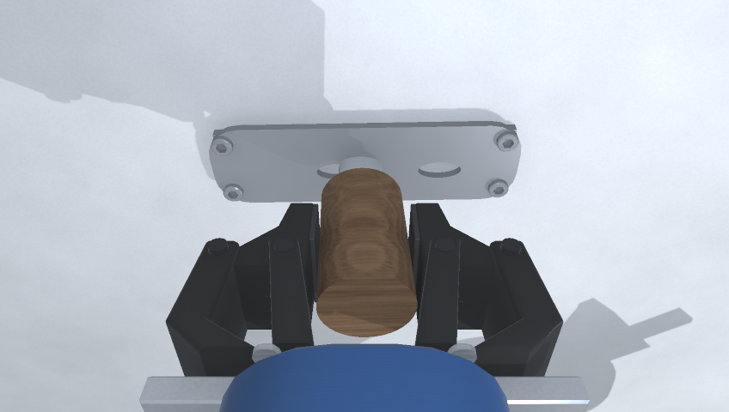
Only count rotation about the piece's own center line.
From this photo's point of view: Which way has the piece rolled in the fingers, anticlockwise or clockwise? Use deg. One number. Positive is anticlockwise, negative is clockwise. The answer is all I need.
0
